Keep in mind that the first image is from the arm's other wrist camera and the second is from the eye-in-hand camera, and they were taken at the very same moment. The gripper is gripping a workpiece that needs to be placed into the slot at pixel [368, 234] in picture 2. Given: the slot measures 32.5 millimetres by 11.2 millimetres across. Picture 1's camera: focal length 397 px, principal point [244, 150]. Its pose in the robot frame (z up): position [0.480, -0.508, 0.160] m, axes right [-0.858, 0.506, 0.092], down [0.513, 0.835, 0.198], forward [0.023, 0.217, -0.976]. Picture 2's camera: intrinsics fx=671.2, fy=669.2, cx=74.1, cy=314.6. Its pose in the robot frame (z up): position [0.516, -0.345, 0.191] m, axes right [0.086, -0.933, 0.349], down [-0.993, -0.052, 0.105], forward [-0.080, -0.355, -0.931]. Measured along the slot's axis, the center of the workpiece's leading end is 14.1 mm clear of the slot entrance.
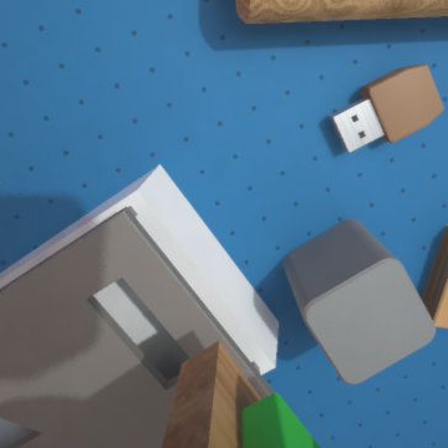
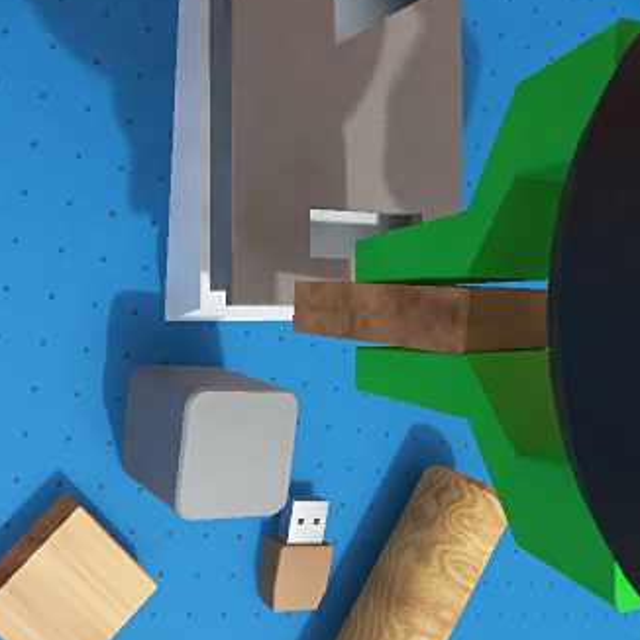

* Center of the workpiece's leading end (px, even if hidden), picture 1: [240, 405]
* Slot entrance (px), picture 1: [144, 336]
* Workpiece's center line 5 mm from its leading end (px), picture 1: [240, 423]
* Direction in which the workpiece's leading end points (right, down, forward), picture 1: [0.00, -0.11, 0.99]
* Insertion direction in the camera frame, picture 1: [0.00, -0.26, 0.97]
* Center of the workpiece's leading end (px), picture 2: [349, 306]
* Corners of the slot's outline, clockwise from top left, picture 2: [309, 206], [422, 213], [422, 260], [310, 257]
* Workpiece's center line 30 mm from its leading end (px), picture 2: [505, 318]
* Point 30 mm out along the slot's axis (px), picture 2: [491, 216]
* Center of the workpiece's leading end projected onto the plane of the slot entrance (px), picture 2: [301, 306]
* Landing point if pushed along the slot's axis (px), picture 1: [240, 356]

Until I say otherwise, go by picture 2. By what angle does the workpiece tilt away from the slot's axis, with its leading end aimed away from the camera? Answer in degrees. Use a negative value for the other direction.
-7

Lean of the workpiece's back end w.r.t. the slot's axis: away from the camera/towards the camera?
Away

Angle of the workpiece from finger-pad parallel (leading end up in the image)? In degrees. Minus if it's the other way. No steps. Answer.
5

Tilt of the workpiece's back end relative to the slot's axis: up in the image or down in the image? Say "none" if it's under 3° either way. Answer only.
Down

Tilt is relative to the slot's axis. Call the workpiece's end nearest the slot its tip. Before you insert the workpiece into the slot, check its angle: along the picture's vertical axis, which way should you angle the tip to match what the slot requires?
Down

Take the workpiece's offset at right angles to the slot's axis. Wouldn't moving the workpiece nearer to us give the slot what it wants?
No

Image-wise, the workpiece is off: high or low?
Low

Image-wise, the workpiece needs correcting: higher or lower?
Higher

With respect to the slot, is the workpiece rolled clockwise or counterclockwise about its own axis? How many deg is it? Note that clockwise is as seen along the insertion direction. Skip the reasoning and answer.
0°
